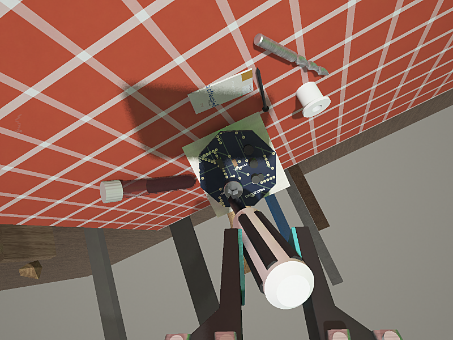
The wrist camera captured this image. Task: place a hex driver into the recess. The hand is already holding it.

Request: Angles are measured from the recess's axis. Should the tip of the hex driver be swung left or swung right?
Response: It should be swung right.
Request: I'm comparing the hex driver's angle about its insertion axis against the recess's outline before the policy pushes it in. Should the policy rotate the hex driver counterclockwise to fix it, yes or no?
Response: Yes.
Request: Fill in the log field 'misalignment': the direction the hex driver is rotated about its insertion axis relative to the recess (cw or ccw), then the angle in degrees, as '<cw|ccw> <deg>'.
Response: cw 23
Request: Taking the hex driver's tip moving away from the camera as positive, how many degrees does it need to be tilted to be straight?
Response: -3°
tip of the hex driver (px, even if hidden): (233, 199)
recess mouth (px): (233, 190)
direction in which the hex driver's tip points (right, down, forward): [-0.16, -0.18, 0.97]
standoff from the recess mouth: 12.1 mm
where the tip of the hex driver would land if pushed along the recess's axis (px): (232, 193)
